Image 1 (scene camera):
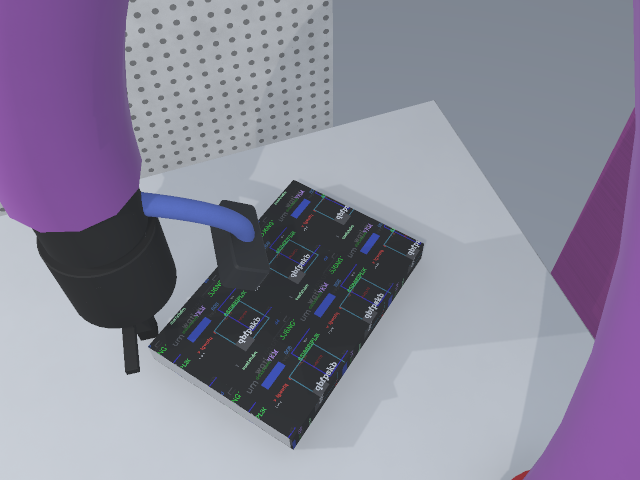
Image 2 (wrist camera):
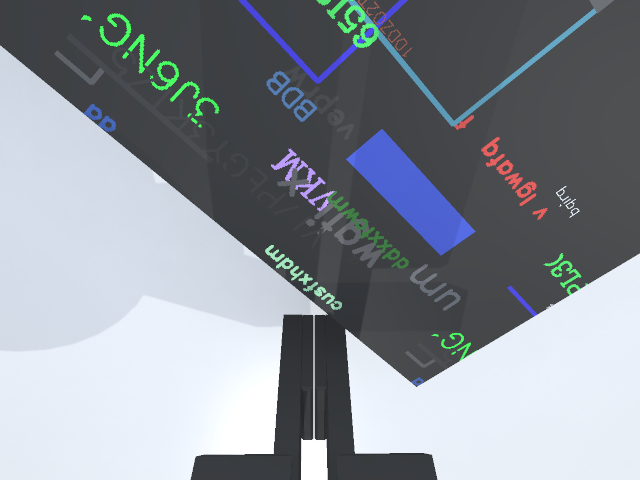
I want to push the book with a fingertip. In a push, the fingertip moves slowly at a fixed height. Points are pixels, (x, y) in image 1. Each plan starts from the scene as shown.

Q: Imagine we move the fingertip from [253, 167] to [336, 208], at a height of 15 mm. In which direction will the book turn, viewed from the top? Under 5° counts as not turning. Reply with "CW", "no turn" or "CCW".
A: CW

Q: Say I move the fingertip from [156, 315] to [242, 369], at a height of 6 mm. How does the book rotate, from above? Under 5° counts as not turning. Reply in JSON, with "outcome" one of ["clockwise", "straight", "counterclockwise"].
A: {"outcome": "counterclockwise"}

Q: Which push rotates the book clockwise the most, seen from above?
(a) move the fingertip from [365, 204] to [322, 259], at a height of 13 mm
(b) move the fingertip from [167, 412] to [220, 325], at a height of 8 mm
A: (b)

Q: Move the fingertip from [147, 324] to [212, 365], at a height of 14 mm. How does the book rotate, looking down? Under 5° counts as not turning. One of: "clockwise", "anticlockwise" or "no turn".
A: anticlockwise

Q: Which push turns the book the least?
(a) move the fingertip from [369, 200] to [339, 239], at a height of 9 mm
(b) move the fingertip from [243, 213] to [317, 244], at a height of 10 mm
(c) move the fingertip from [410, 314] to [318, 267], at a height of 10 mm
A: (a)

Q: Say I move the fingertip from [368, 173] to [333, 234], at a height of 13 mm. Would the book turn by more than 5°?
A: No
